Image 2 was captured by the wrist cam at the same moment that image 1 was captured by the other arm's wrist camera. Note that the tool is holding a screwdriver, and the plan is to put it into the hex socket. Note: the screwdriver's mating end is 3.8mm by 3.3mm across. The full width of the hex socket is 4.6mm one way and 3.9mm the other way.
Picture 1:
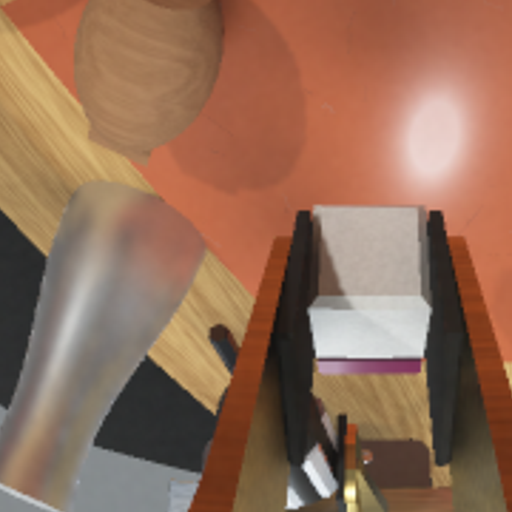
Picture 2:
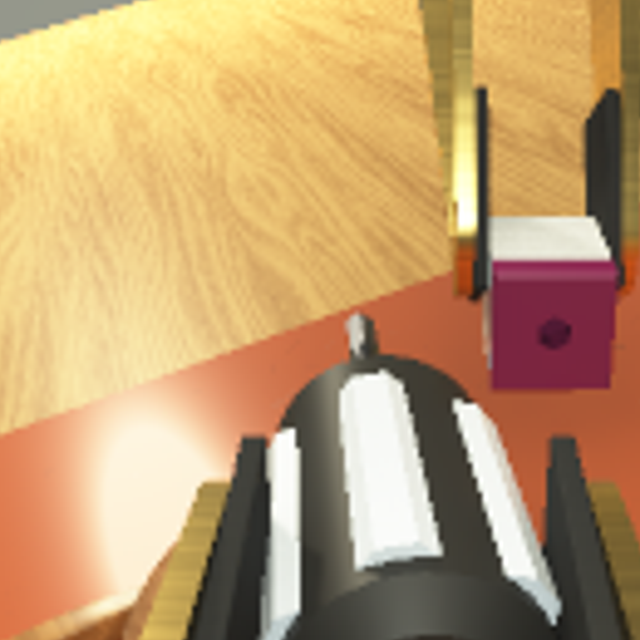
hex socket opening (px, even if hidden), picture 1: (369, 327)
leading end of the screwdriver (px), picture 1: (218, 332)
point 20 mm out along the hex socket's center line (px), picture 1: (369, 373)
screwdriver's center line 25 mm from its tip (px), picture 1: (253, 392)
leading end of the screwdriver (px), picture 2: (360, 326)
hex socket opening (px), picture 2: (554, 333)
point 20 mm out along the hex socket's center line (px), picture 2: (573, 405)
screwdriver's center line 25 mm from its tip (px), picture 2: (373, 408)
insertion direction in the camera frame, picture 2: [0.01, -0.37, 0.93]
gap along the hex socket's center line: 0 mm
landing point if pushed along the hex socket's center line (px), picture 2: (360, 325)
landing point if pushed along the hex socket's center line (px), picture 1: (217, 331)
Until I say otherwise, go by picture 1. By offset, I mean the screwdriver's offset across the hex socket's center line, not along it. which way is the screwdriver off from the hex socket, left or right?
left
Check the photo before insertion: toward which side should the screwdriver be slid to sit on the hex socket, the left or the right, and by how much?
The right, 24 mm
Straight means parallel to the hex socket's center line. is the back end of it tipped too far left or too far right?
right
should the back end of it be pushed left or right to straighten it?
left
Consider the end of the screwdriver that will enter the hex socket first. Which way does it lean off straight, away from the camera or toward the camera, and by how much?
Away from the camera, 4°
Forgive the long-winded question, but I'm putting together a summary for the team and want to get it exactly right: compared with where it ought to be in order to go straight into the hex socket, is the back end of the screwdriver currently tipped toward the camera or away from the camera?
Toward
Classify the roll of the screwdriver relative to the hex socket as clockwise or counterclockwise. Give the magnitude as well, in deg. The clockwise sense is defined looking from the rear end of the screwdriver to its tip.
Hard to tell from this view: somewhere between 27° clockwise and 4° counterclockwise. A closer look or another angle would help.
